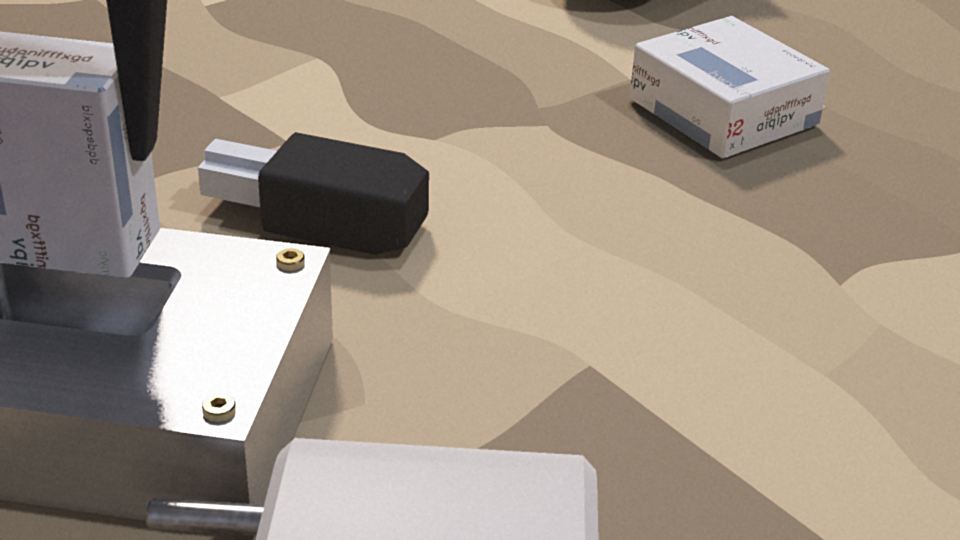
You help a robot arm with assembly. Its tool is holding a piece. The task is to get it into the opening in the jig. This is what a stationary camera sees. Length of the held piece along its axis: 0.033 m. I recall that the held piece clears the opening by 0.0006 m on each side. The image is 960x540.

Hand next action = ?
It's lined up and straight, so push it straight in.
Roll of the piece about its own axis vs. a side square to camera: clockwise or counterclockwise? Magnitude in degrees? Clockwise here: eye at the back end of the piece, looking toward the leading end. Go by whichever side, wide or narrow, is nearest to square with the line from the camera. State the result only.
Clockwise, 28 degrees
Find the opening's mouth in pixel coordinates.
(63, 288)
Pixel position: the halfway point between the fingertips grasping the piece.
(39, 141)
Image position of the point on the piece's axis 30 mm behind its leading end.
(25, 76)
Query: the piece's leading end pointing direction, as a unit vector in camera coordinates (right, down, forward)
[-0.04, 0.81, 0.58]
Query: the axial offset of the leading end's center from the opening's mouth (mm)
9.4 mm
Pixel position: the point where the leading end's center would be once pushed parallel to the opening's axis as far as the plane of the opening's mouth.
(62, 289)
